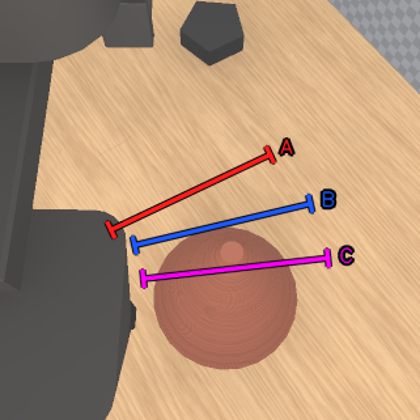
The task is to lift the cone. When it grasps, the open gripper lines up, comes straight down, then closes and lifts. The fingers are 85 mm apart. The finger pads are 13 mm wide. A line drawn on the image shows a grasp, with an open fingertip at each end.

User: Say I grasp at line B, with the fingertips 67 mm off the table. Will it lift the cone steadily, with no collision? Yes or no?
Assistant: No
